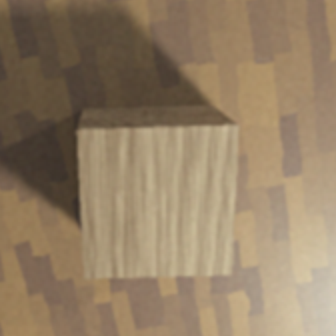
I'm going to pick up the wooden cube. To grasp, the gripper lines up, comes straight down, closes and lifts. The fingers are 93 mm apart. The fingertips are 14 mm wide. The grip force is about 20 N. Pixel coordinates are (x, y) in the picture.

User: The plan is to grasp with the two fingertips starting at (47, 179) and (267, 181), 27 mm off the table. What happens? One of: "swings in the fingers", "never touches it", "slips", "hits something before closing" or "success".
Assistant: success
